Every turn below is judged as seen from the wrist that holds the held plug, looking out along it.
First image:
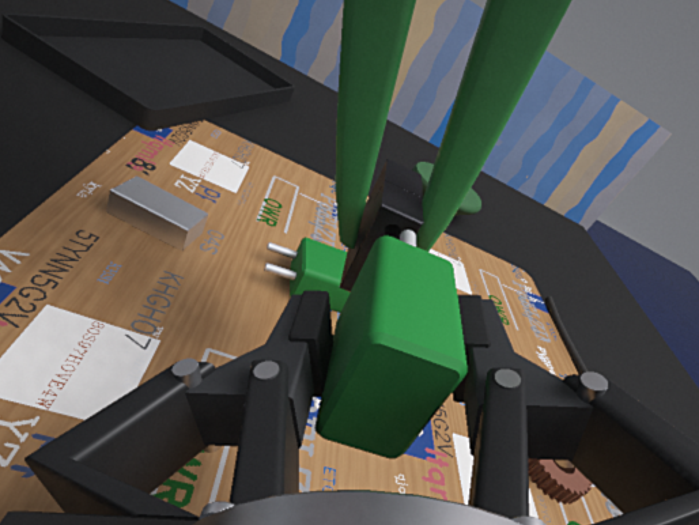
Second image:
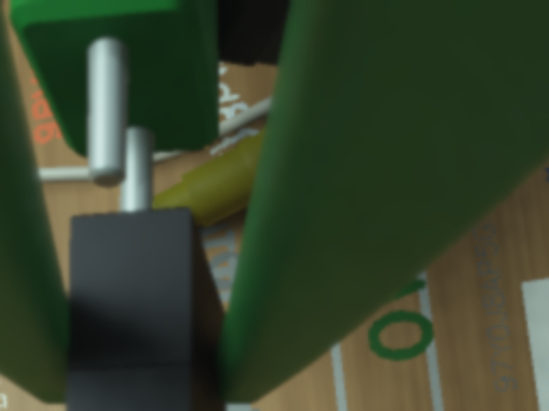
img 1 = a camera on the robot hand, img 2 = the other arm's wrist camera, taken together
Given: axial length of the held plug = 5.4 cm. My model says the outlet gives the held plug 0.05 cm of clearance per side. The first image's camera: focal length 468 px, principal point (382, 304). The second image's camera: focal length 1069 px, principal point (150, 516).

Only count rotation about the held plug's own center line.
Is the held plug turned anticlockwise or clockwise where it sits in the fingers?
clockwise
